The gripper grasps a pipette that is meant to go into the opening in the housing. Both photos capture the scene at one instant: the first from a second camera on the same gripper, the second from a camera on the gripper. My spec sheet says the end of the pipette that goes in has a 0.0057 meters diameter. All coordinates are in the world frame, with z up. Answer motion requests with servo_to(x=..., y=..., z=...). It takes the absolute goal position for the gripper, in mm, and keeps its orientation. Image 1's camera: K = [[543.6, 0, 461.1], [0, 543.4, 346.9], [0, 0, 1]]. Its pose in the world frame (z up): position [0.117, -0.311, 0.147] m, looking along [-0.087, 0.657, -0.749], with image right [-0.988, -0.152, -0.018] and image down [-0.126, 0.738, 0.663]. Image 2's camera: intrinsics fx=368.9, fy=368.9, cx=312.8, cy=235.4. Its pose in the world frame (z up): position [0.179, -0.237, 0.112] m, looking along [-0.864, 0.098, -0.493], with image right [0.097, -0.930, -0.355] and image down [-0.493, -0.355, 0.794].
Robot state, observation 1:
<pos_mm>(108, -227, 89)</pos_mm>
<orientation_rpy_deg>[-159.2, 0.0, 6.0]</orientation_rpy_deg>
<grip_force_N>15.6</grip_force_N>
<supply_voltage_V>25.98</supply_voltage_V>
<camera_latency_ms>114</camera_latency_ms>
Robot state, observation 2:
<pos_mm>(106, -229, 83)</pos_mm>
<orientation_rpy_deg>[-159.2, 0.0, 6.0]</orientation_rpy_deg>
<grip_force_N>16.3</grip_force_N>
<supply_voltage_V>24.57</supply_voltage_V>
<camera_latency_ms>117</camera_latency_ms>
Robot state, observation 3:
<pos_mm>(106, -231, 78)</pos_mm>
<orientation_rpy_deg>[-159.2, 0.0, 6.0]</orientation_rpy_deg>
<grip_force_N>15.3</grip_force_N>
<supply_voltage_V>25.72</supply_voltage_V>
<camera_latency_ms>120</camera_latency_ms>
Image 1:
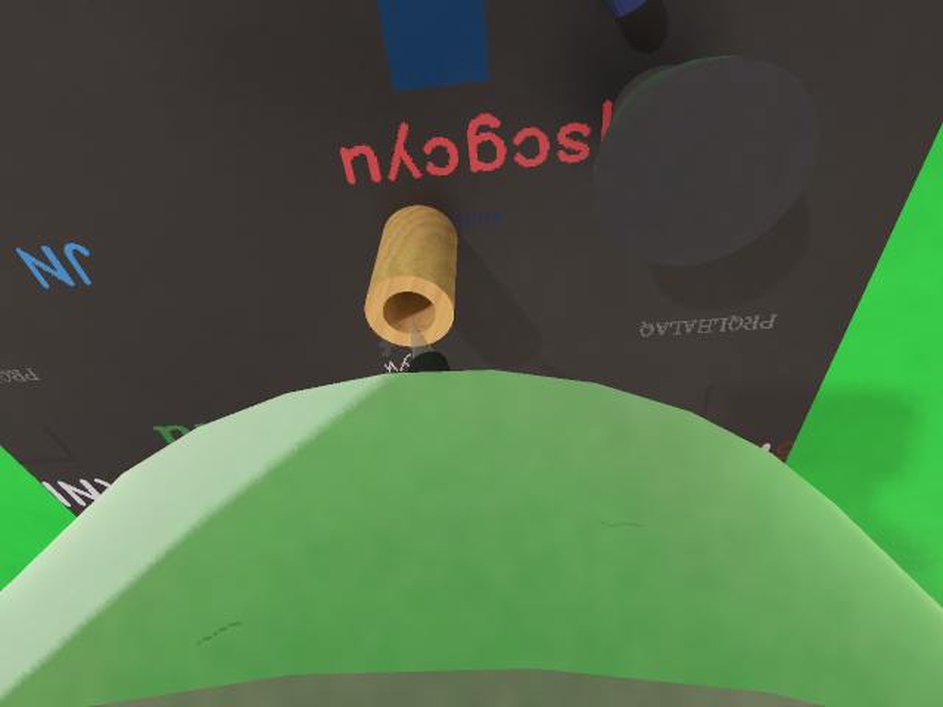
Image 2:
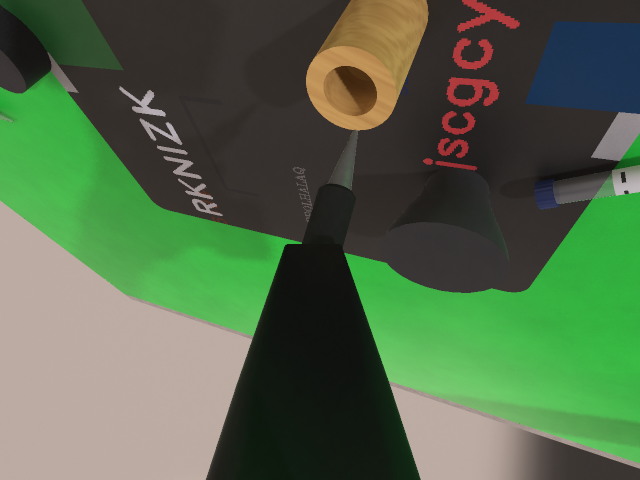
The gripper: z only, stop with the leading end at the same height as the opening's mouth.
servo_to(x=106, y=-231, z=68)
